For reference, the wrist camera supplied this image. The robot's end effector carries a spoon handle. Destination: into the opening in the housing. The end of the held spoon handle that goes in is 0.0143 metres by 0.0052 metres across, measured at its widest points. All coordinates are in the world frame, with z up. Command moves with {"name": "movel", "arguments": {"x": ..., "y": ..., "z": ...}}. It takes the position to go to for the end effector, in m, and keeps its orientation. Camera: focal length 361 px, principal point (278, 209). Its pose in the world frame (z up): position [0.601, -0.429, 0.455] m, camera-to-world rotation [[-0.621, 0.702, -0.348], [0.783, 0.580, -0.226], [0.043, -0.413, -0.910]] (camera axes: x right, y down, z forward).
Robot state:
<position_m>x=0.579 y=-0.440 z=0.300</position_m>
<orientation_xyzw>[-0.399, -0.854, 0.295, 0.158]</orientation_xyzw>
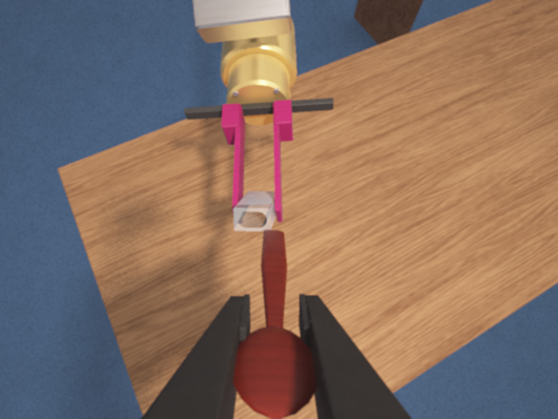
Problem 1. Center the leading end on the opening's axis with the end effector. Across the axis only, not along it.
{"name": "movel", "arguments": {"x": 0.583, "y": -0.456, "z": 0.303}}
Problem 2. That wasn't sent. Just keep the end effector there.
{"name": "movel", "arguments": {"x": 0.579, "y": -0.440, "z": 0.300}}
